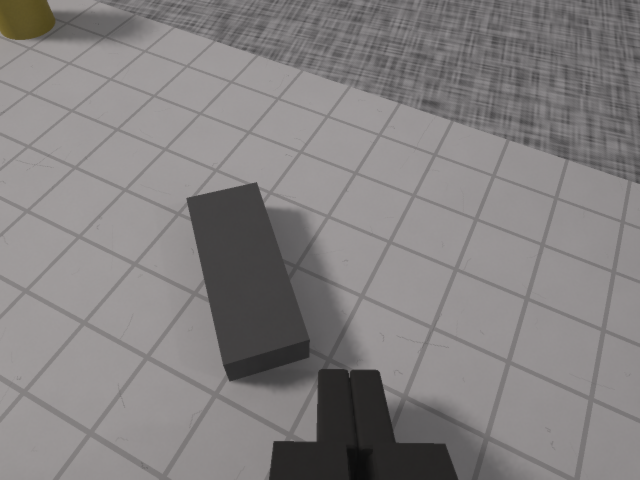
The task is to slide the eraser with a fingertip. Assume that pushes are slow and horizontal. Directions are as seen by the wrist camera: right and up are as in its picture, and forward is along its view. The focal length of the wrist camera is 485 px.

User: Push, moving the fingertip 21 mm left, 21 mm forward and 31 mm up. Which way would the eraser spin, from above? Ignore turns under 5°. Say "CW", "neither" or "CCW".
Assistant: CCW

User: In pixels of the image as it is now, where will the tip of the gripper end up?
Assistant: [275, 278]
